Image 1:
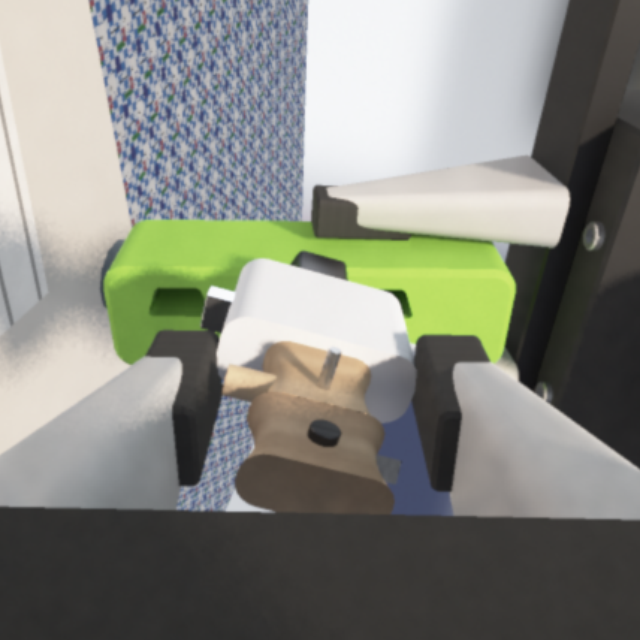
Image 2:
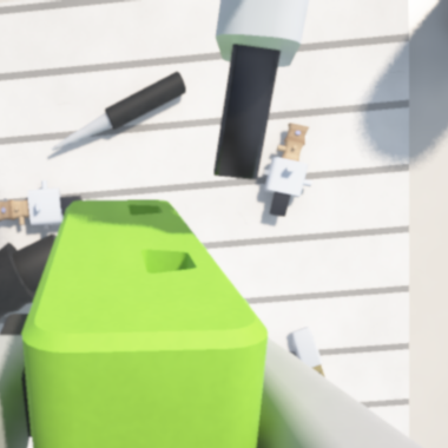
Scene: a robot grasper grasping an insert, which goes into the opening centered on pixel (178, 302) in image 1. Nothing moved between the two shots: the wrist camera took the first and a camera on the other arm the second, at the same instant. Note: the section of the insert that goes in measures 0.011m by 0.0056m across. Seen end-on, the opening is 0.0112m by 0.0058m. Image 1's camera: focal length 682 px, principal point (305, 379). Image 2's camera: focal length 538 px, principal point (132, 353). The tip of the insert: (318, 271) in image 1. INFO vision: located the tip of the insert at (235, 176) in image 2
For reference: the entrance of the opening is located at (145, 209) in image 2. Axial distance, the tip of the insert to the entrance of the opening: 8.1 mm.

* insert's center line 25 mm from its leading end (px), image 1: (317, 336)
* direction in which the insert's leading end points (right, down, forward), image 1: [0.02, -0.47, 0.88]
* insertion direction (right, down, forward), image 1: [0.00, -0.57, 0.82]
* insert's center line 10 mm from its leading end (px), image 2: (249, 92)
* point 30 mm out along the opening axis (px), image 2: (146, 13)
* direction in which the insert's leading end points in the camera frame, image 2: [-0.10, 0.92, 0.38]
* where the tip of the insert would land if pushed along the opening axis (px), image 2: (231, 237)
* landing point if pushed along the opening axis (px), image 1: (318, 250)
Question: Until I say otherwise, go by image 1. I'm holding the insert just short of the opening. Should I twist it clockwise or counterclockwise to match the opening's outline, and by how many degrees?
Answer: Counterclockwise, 15 degrees.
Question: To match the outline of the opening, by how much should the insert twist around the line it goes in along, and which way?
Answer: Anticlockwise, 15°.
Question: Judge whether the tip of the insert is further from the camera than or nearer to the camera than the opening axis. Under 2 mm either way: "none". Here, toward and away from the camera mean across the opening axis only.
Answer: nearer
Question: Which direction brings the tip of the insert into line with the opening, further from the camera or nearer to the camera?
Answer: further
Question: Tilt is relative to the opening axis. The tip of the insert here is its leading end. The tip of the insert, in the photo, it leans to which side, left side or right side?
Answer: right
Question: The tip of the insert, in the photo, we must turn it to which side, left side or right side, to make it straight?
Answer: left
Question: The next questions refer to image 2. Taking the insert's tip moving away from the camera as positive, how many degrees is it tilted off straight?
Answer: -2°
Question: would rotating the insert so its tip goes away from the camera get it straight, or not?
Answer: yes
